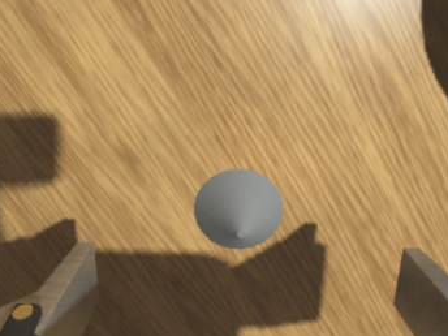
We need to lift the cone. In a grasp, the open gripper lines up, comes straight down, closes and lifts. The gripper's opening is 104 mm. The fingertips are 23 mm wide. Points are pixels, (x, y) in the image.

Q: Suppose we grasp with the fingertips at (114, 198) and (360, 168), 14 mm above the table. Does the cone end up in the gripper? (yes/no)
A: no
